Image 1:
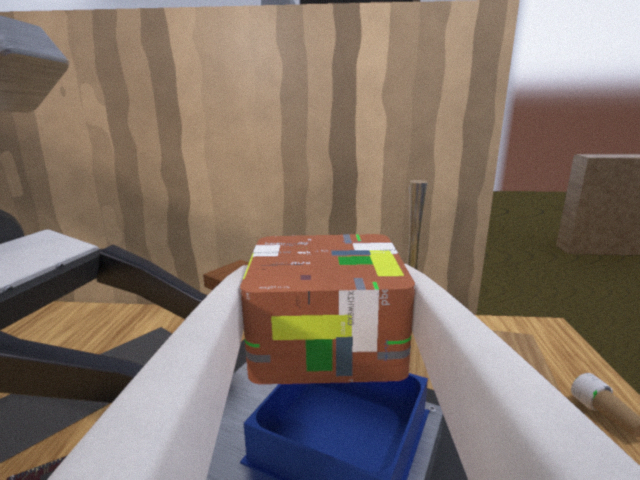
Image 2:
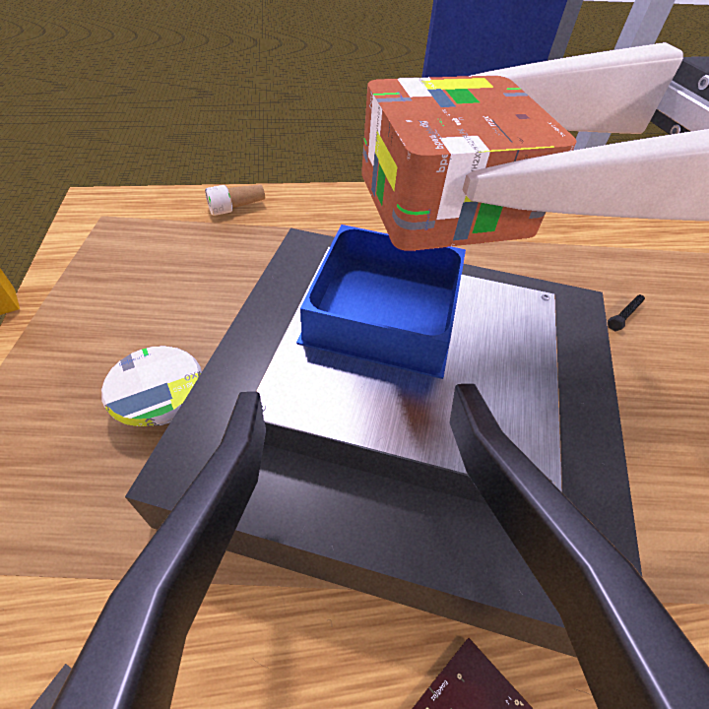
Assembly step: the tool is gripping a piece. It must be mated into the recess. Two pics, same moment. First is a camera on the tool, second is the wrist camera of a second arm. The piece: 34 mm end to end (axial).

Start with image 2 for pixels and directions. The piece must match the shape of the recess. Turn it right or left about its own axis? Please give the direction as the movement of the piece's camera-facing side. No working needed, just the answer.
Left
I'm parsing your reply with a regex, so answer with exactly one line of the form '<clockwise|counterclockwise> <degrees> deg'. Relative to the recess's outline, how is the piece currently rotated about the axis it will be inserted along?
counterclockwise 28 deg
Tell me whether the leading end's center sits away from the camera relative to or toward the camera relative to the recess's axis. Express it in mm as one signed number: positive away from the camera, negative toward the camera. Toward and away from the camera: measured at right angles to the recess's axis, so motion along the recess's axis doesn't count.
-1.3
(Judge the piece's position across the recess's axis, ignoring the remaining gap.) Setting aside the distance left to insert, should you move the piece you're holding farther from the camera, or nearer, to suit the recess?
Farther
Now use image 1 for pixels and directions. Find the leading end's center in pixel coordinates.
[326, 337]
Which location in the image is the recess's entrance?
[342, 399]
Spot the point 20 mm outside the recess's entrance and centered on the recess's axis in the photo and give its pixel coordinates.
[343, 363]
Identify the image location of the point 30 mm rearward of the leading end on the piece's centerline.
[325, 267]
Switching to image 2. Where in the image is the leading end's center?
[444, 200]
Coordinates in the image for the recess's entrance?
[389, 276]
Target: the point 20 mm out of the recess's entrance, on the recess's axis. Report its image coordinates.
[394, 241]
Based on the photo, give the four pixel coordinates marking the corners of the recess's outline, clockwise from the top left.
[343, 226], [462, 250], [447, 339], [303, 306]
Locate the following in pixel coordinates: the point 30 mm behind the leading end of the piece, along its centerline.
[462, 121]
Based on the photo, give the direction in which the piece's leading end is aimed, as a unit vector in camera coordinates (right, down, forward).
[-0.05, 0.63, 0.78]
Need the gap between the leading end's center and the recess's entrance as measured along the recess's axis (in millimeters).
43.3 mm
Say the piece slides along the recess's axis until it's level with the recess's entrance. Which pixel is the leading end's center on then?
[425, 284]
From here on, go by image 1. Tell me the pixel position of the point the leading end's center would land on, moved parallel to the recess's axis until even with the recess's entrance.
[326, 423]
